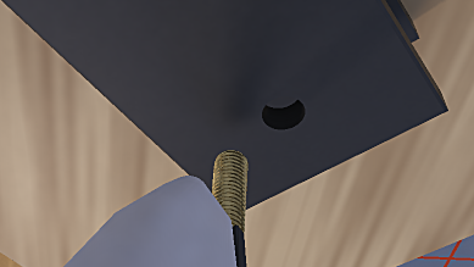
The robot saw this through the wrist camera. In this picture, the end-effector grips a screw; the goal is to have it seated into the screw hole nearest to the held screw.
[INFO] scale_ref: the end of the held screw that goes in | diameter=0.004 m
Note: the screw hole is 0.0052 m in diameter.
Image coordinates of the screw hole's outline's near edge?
(282, 96)
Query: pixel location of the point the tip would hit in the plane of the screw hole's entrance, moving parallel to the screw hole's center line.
(229, 139)
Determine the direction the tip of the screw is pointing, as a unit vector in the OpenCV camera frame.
[0.06, -0.60, 0.80]
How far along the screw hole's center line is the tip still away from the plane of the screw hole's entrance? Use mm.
4.2 mm
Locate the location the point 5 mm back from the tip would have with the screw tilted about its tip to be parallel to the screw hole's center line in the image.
(234, 193)
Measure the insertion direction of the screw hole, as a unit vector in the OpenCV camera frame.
[-0.04, -0.73, 0.68]
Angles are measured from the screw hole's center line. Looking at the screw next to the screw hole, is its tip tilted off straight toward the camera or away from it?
Its tip is tilted off away from the camera.
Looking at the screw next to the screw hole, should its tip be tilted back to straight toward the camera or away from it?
Its tip should be tilted back toward the camera.
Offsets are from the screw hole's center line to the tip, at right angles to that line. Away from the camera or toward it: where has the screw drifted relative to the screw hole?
Away from it
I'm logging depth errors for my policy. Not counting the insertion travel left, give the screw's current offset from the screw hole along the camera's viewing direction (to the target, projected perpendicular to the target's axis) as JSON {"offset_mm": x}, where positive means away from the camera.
{"offset_mm": 3.0}
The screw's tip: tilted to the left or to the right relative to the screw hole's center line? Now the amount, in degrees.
right, 5°
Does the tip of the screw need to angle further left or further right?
Further left
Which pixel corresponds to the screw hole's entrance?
(283, 113)
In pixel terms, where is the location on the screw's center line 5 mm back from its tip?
(229, 188)
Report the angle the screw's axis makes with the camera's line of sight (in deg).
34°
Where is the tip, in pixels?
(231, 162)
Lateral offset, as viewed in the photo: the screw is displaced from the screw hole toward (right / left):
Left
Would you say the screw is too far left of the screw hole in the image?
Yes
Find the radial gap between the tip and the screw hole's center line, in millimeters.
7.4 mm
